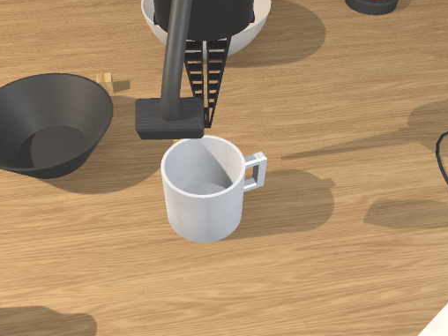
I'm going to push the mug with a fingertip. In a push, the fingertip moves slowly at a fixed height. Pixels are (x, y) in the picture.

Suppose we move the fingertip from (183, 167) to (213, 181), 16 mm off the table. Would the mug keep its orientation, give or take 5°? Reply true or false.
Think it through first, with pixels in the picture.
In the picture, it goes mostly right.
The center of mass is at (209, 191). Projected to the push's height, it's at (209, 201).
The push's line passes above the center of mass.
Pushing right, above the center of mass, turns it clockwise.
Answer: false
